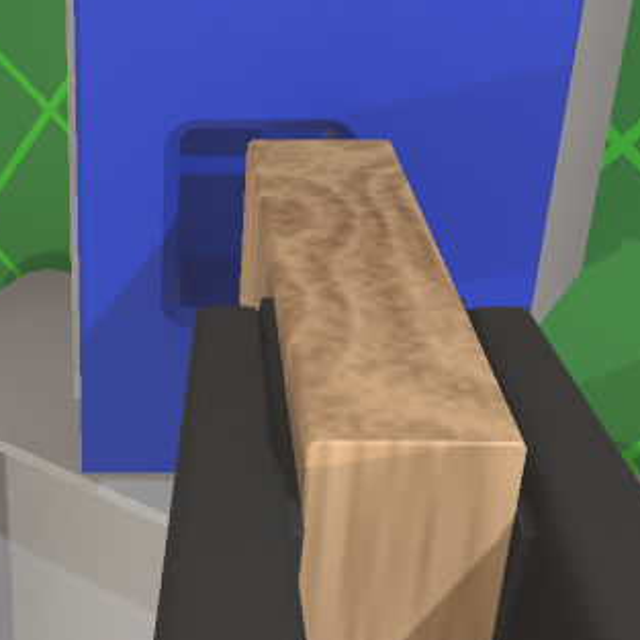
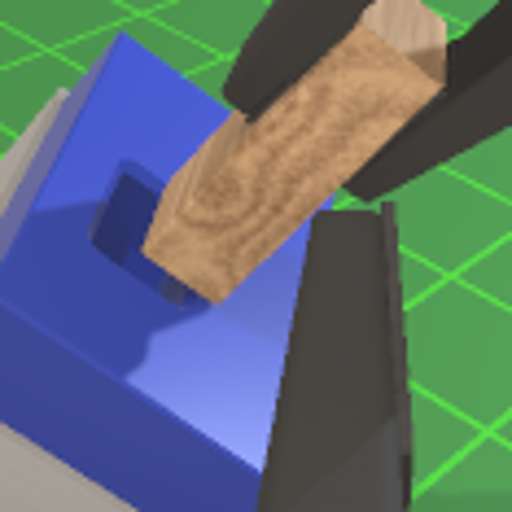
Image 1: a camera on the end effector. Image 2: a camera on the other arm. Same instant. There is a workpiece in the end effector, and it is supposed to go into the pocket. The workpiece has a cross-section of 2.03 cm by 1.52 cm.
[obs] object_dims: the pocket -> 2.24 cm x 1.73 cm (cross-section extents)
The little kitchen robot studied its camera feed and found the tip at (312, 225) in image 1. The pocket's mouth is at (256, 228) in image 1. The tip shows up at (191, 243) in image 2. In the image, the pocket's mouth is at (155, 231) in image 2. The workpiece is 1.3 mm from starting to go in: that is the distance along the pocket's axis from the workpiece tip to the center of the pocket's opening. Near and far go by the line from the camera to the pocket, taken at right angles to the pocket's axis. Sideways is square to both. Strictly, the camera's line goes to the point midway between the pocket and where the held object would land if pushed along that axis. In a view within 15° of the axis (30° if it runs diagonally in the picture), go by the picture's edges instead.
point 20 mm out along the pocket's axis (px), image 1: (274, 323)
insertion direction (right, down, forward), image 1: [0.01, -0.47, 0.88]
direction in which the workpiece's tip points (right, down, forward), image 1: [0.01, -0.47, 0.88]
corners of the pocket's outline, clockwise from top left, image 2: (128, 163), (210, 222), (185, 304), (95, 240)
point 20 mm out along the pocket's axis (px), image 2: (230, 153)
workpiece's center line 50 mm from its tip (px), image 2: (392, 37)
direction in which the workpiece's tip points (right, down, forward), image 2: [-0.62, 0.63, 0.48]
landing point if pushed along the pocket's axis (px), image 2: (186, 248)
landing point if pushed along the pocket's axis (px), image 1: (311, 219)
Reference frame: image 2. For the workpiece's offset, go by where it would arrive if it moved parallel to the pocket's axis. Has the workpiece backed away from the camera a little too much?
Yes
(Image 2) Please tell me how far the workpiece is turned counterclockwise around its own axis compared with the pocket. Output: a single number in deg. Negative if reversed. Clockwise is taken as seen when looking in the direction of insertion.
0
